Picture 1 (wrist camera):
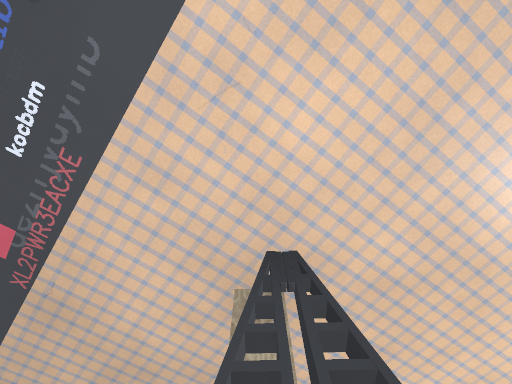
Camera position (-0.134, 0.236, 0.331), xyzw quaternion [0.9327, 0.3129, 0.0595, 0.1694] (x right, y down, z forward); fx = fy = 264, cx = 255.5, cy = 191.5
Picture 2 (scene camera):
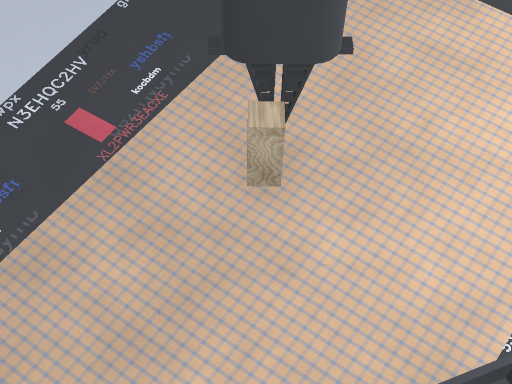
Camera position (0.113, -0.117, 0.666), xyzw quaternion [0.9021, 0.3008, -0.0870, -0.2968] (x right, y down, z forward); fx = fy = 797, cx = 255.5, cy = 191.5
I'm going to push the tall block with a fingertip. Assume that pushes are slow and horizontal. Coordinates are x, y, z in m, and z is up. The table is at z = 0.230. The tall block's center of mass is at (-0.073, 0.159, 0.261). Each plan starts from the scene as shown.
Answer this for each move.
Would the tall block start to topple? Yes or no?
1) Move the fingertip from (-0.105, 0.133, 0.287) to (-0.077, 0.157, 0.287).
Yes
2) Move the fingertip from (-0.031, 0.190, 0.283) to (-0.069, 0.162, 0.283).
Yes
